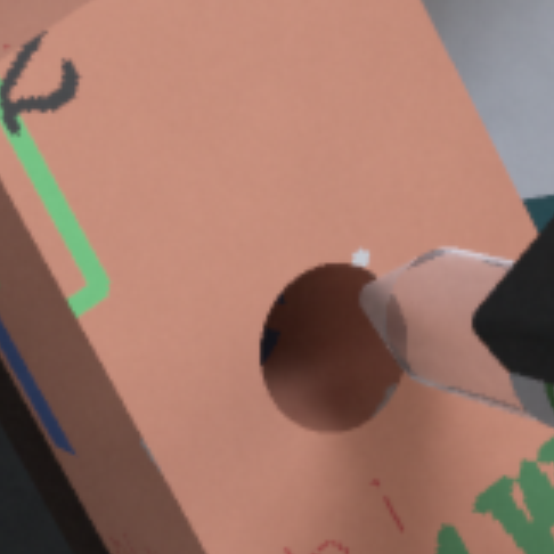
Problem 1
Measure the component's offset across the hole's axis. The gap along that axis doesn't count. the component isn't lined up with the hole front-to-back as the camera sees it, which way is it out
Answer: back, away from the camera
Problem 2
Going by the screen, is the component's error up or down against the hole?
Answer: The error is up on the screen.
